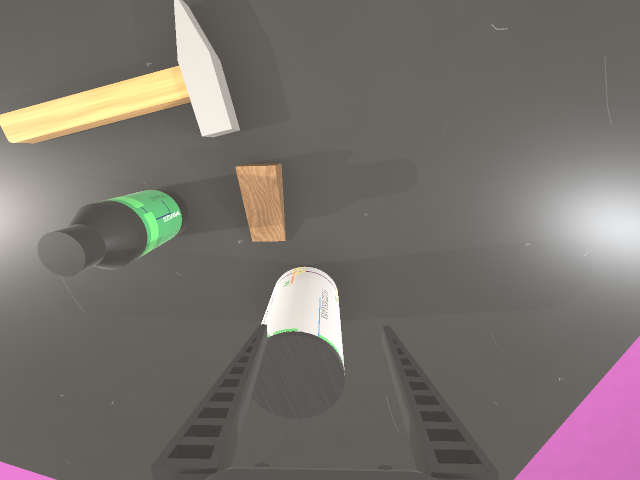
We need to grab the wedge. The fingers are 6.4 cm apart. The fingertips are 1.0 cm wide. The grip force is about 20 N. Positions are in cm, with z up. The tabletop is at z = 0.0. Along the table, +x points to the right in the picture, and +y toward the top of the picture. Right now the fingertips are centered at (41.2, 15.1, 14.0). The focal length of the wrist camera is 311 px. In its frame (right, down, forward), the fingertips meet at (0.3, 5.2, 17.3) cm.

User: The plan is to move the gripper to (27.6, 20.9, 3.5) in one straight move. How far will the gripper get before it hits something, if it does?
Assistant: About 12.4 cm
